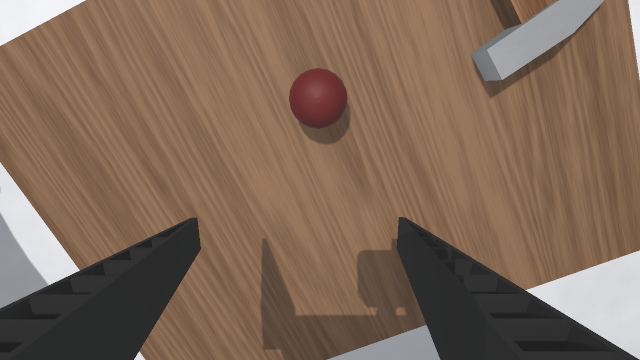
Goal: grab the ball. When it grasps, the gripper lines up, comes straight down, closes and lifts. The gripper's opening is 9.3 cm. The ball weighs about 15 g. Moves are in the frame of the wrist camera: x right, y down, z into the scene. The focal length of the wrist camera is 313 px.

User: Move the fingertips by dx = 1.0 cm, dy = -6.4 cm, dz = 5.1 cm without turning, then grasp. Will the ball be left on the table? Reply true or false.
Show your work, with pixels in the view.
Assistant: Open fingertips: [245, 118] and [392, 117]
Their height above the table: 1.9 cm
Way in: clear.
The fingers overlap it by 1.7 cm from their tips.
Width at the pads: 3.5 cm
Once gripped, the pads press on it about 15° from head-on.
Weight: about 15 g
Center of mass: [318, 99], 1.1 cm horizontally from the middle of where it's gripped
The pads can hold that.
Answer: false

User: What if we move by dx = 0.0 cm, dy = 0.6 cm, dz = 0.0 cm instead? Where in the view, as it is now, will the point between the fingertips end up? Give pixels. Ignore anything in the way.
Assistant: [298, 246]

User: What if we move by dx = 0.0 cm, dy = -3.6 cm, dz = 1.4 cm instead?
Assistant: [300, 159]

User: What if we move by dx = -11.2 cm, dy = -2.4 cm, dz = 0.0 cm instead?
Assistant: [59, 181]

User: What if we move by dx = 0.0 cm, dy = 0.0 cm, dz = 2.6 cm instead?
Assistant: [301, 225]
